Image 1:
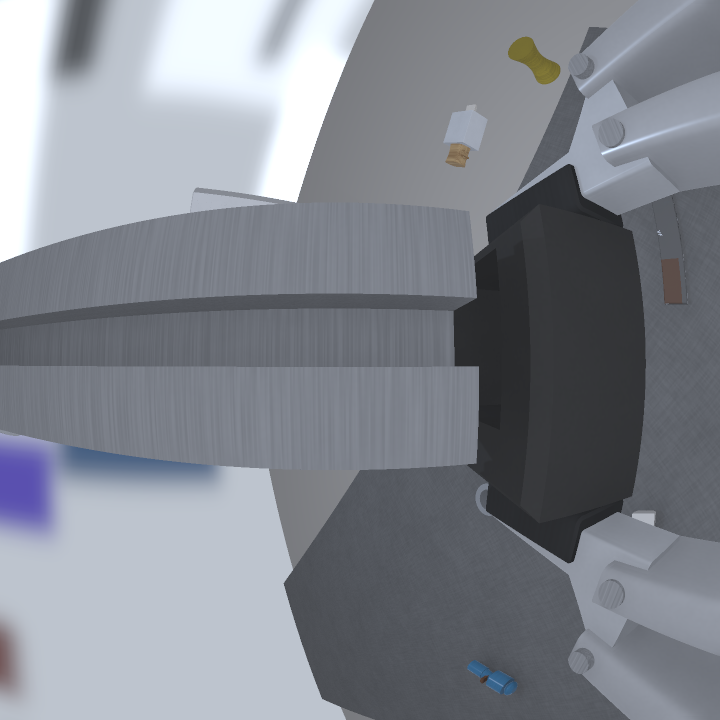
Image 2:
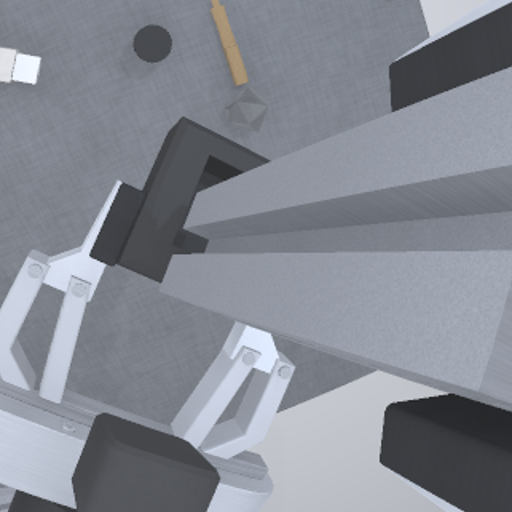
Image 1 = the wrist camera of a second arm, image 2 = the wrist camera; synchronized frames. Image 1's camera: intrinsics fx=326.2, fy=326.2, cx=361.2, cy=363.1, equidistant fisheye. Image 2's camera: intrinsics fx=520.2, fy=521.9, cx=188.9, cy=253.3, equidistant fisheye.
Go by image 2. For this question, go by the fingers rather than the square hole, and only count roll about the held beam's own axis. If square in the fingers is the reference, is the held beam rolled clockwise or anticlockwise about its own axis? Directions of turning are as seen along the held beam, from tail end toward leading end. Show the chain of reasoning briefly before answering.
Across its leading end, its midline runs from x=206, y=309 to x=242, y=213
Square in the fingers, that would run from x=223, y=312 to x=225, y=209
So it's rolled about 20° clockwise
Answer: clockwise
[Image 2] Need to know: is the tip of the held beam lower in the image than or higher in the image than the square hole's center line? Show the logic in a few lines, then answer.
Leading end at x=224, y=261, square hole at x=234, y=219
Gap along the axis ≈ 10.5 mm
Pushed straight in, it lands at x=213, y=260
Its miss has a component of 39.4 px toward the bottom of the picture
Scale that way ≈ 3.22 px/mm
Offset = 39.4 / 3.22 = 12.2 mm
Answer: lower
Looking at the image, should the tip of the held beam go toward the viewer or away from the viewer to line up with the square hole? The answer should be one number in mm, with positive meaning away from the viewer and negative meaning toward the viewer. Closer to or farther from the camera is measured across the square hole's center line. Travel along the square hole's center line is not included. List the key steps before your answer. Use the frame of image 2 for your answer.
Image 2: leading end at x=224, y=261, square hole at x=234, y=219
Image 1: leading end at x=440, y=343, square hole at x=467, y=342
Let g be the gap along the axis, d the offset away from image 2's camera, and s the offset downward in image 2
s ≈ 12.2 mm
In image 2 it looks -5.0 mm out along the axis: 0.34 g + 0.93 d - 0.1 s = -5.0
In image 1 it looks 4.3 mm out along the axis: 0.93 g + 0.2 d - 0.31 s = 4.3
Solving: g = 10.4 mm, d = -7.9 mm
Answer: 7.9
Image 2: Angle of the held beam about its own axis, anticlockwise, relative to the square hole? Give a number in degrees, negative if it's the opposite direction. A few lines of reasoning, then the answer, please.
Across its leading end, its midline runs from x=206, y=309 to x=242, y=213
Matched to the square hole, that would run from x=205, y=309 to x=243, y=213
So it's rolled about 1° anticlockwise
Answer: 1
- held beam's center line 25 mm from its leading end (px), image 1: x=278, y=342
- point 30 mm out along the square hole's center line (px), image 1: x=320, y=341
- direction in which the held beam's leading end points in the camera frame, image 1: [1.00, 0.00, 0.06]
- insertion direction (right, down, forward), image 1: [1.00, 0.00, 0.06]
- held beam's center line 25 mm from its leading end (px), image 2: x=257, y=262
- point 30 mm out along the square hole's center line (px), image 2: x=273, y=211
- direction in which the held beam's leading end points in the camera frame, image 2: [-0.26, 0.00, 0.97]
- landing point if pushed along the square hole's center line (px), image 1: x=499, y=344
